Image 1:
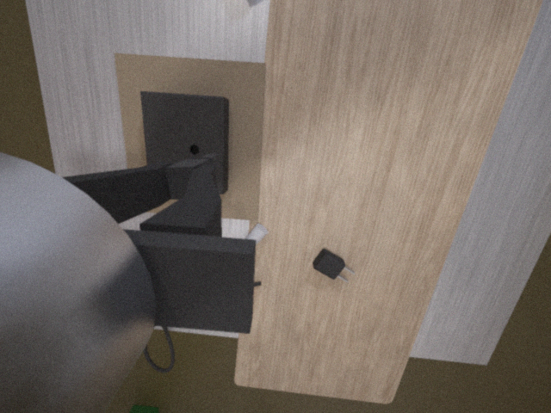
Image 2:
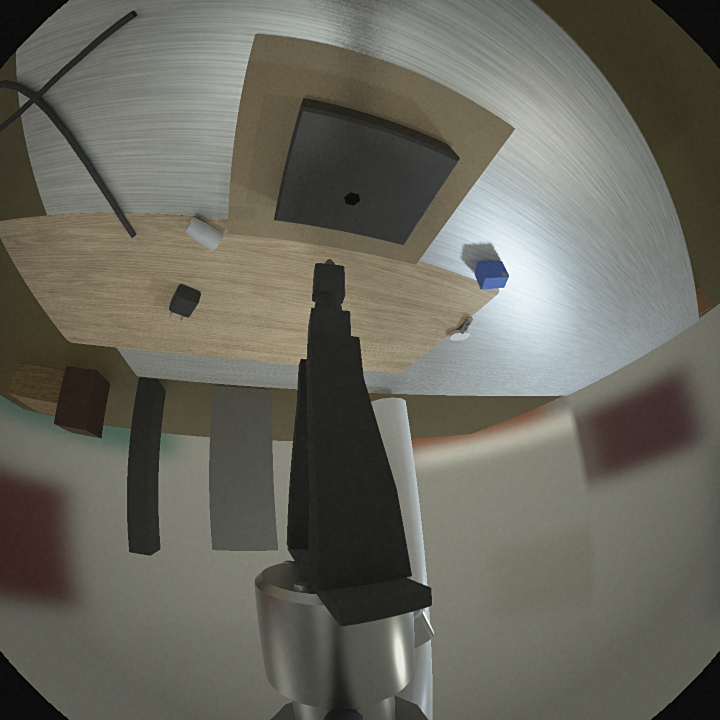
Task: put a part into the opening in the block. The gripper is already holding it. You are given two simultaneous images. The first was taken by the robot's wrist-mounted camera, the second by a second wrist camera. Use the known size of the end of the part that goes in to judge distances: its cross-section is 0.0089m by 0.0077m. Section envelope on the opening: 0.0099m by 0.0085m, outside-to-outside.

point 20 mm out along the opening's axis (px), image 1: (186, 151)
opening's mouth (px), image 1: (194, 149)
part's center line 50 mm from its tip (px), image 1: (194, 175)
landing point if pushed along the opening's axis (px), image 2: (328, 231)
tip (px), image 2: (329, 260)
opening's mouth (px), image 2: (352, 199)
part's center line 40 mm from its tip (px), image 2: (328, 317)
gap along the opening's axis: 26.8 mm

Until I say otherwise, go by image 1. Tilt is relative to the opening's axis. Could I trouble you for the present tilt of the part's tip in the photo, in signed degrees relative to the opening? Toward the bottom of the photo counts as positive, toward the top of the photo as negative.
-2.3°

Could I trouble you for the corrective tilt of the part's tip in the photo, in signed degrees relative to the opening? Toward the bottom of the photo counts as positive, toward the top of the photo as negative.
+2.3°

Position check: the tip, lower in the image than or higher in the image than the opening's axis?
lower

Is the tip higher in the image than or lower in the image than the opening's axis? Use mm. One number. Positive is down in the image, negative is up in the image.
15.7

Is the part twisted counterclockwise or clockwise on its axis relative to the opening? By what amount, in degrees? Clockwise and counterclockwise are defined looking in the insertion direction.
counterclockwise, 5.9°

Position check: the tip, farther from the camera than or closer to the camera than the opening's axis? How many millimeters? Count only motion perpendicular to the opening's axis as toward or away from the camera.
closer, 23.8 mm

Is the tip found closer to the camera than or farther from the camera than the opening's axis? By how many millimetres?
closer, 23.8 mm
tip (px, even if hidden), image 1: (216, 162)
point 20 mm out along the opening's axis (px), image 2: (355, 218)
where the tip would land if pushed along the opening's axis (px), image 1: (224, 158)
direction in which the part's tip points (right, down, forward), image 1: [0.04, -0.34, 0.94]

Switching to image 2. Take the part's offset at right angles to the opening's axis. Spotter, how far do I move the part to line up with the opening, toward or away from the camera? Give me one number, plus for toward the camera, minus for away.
+23.6 mm

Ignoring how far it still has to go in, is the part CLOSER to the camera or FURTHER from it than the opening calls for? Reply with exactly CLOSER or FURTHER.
FURTHER
